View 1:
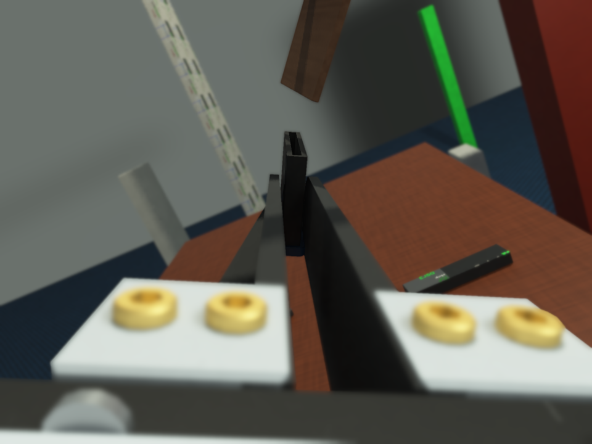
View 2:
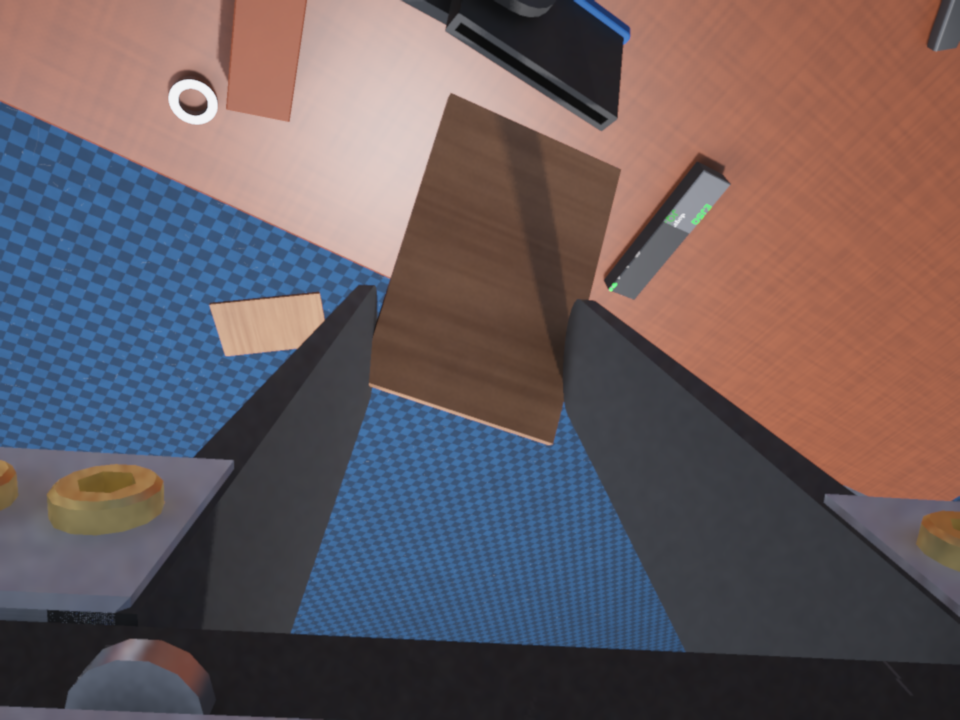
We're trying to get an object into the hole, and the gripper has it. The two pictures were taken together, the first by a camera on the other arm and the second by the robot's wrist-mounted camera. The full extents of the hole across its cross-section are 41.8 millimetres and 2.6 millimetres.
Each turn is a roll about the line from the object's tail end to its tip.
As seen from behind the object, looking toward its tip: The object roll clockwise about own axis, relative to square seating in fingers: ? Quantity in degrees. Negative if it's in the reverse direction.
15
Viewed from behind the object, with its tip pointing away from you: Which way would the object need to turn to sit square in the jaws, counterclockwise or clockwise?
Counterclockwise
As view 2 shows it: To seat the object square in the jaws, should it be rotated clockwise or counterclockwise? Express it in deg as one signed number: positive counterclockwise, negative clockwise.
15
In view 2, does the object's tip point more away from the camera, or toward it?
Away
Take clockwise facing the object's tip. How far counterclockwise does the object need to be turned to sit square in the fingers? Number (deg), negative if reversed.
-15
